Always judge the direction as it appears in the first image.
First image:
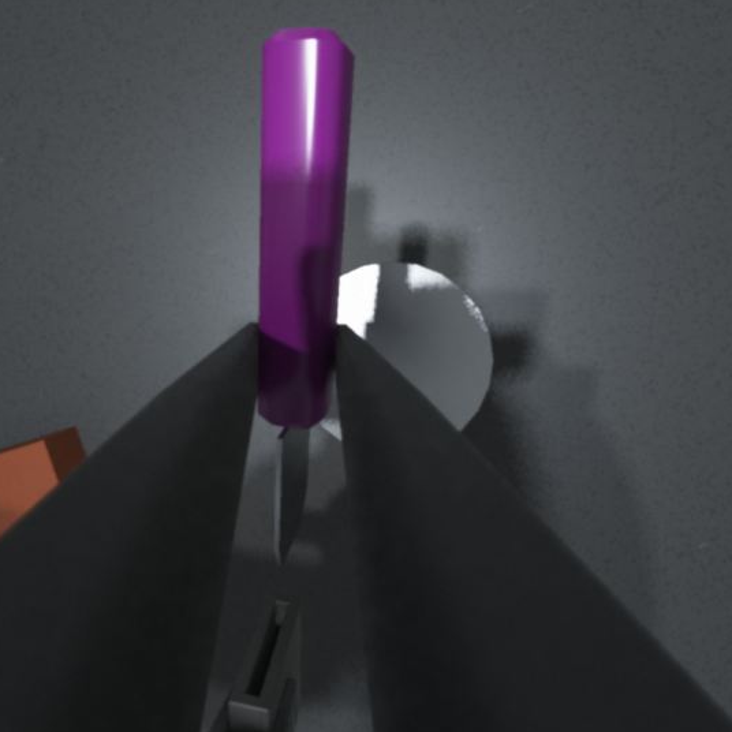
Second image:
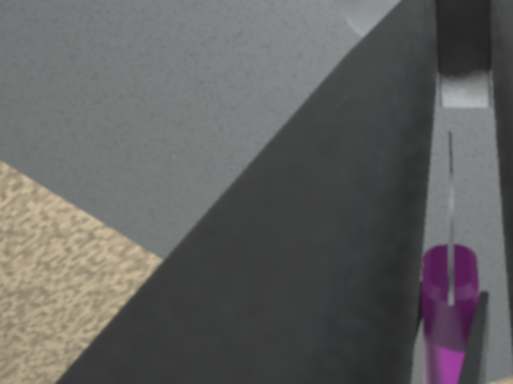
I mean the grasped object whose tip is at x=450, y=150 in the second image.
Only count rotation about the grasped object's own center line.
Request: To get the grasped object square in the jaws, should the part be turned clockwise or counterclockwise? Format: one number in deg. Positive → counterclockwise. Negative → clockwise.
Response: 14
